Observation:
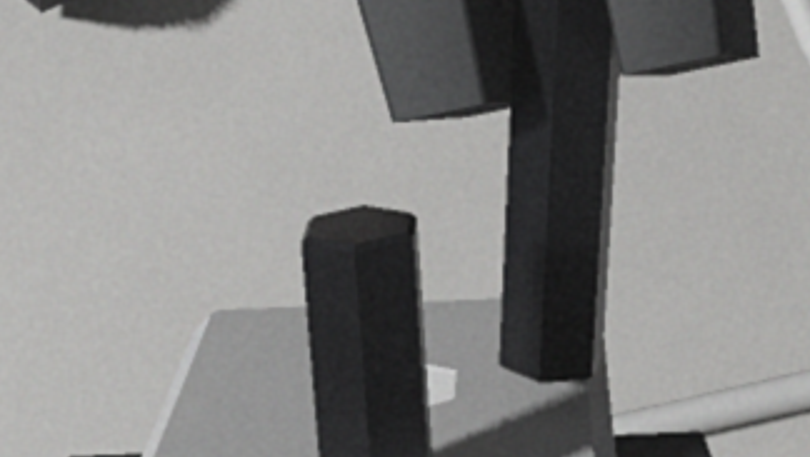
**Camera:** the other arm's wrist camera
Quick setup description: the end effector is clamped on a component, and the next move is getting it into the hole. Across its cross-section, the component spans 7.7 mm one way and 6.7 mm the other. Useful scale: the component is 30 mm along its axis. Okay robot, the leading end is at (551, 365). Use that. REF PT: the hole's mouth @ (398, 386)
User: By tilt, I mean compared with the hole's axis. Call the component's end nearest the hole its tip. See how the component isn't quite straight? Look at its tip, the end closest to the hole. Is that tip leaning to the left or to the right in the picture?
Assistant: Left

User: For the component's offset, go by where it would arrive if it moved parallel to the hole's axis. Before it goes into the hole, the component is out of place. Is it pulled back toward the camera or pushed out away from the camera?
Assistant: Pulled back

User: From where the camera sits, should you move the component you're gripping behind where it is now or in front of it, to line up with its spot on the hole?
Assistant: Behind

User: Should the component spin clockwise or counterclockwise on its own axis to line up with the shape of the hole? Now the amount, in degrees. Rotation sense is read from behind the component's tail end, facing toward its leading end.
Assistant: counterclockwise, 13 deg

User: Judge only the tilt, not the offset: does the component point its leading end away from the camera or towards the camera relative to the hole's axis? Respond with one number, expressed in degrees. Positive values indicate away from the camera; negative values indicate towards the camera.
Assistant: -1
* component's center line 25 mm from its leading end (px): (568, 18)
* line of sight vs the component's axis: 67 deg
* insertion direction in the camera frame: [0.04, 0.95, 0.31]
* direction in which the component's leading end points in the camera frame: [-0.05, 0.96, 0.28]
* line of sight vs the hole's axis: 65 deg
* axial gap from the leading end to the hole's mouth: 1.9 mm
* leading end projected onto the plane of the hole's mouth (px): (552, 390)
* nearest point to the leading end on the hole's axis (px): (396, 361)
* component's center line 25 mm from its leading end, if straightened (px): (536, 20)
